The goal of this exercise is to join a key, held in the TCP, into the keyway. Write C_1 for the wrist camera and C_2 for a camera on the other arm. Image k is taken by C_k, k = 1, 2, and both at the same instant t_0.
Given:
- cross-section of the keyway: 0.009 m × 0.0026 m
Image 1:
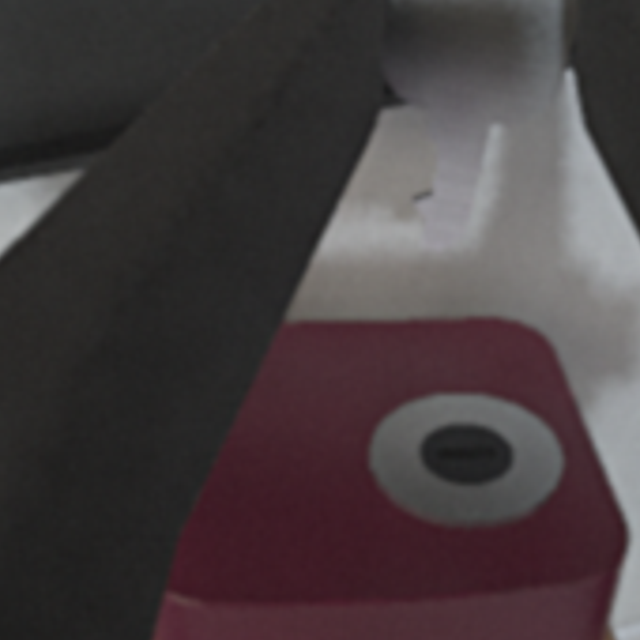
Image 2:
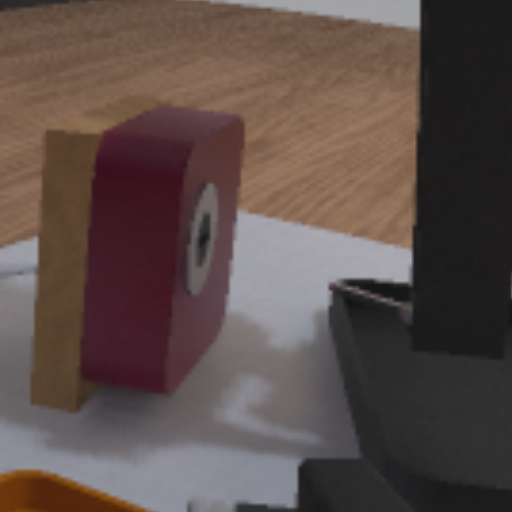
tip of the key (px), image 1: (432, 247)
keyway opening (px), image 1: (466, 453)
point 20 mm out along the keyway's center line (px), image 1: (476, 351)
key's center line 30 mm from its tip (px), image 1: (475, 44)
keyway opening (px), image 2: (203, 239)
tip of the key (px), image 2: (330, 285)
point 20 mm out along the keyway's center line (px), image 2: (280, 252)
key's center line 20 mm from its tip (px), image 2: (403, 310)
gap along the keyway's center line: 32.9 mm
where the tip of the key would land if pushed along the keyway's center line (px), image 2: (205, 264)
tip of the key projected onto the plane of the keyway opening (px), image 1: (420, 421)
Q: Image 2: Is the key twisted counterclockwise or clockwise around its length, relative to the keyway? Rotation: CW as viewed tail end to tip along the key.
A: clockwise
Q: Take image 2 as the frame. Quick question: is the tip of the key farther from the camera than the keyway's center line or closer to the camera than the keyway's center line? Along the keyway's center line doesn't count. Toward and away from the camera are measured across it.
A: farther
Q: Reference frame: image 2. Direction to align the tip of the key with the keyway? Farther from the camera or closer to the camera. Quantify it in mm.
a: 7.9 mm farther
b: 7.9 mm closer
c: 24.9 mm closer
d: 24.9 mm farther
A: b
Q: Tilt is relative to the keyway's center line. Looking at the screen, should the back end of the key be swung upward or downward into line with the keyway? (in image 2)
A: upward
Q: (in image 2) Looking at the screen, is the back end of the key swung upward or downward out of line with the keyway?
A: downward
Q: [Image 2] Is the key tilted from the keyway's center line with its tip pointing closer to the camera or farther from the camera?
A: farther
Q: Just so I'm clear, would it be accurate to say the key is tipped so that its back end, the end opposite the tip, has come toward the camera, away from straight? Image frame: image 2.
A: Yes
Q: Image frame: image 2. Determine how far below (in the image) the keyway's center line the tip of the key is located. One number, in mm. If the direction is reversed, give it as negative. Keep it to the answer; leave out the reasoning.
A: 6.2
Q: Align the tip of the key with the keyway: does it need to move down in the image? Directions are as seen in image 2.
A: no
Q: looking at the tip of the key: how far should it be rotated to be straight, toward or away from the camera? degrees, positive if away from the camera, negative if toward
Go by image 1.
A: +8°
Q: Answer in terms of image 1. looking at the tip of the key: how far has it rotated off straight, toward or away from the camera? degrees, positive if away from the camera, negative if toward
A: -8°
